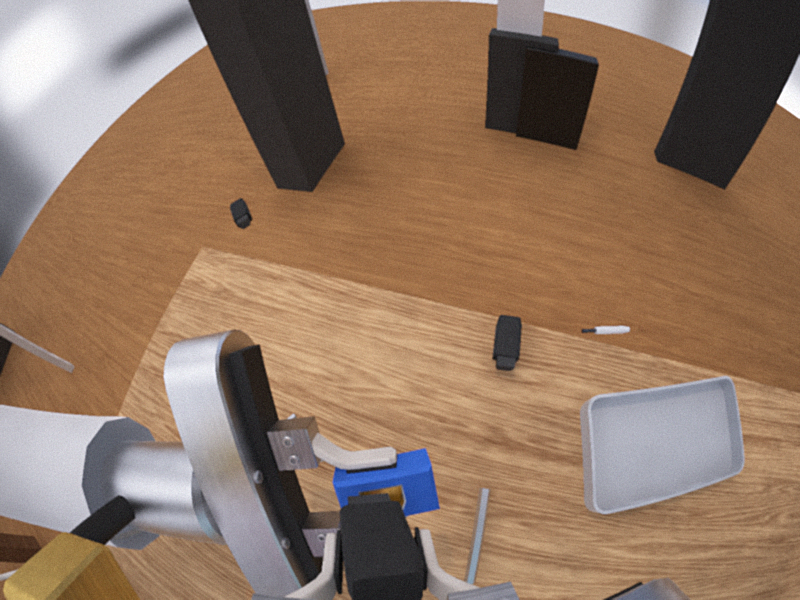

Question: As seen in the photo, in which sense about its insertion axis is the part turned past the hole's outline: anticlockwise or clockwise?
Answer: clockwise
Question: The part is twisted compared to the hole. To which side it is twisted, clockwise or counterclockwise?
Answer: Clockwise
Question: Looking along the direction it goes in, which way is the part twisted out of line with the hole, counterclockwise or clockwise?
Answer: It's twisted 10° clockwise out of line.
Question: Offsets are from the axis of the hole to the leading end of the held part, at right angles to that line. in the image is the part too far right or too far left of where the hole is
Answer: too far left
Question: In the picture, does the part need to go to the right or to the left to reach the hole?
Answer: It needs to go to the right.
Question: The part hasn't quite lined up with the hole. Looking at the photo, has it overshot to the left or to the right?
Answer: It has overshot to the left.
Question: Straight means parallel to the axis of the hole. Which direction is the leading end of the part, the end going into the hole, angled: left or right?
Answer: left
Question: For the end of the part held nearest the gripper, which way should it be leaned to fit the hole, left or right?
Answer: left
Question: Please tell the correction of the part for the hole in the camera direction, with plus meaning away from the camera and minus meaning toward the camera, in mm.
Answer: -0.9 mm
